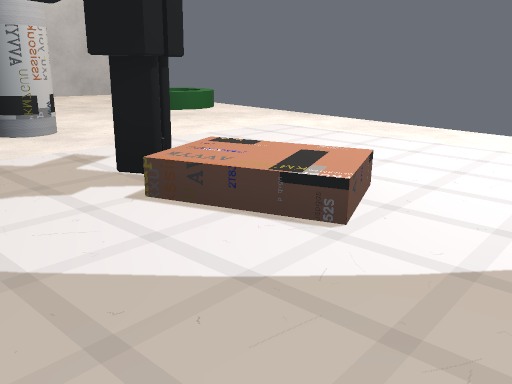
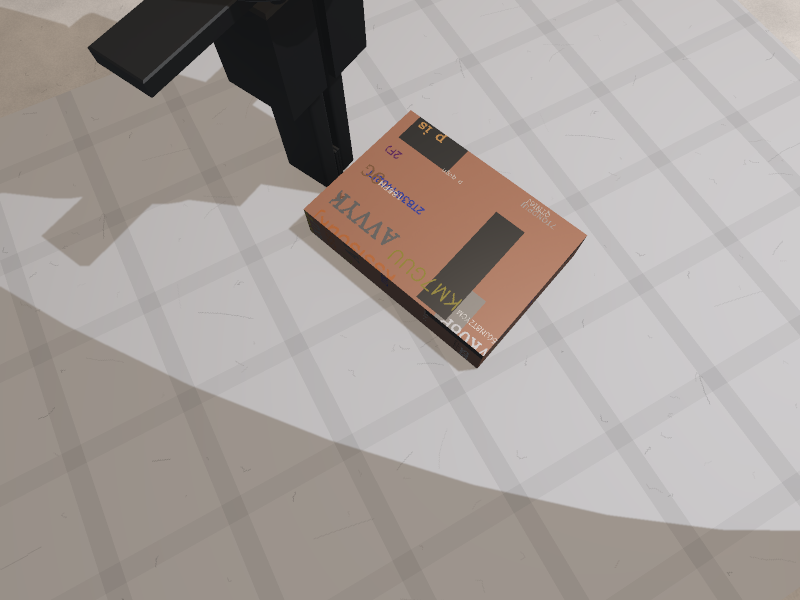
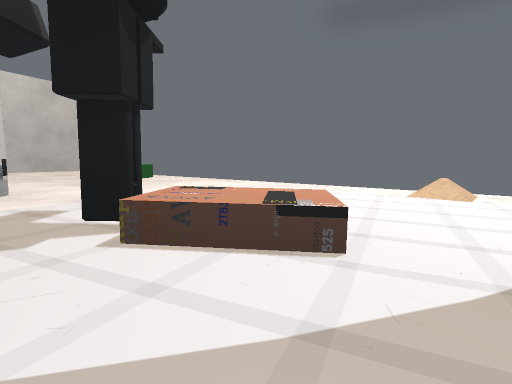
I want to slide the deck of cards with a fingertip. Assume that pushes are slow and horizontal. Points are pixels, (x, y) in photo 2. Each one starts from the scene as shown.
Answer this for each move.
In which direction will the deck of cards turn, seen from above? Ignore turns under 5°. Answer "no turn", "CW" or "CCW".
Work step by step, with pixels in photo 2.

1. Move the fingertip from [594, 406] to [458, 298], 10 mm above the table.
Center of mass: [442, 233]
Looking along the push, its line passes 19 mm left of the center of mass.
Pushing on the left turns it clockwise.
Answer: CW

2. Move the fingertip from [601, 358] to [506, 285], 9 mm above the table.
Center of mass: [442, 233]
Looking along the push, its line passes 1 mm left of the center of mass.
That leaves almost no lever to turn it.
Answer: no turn
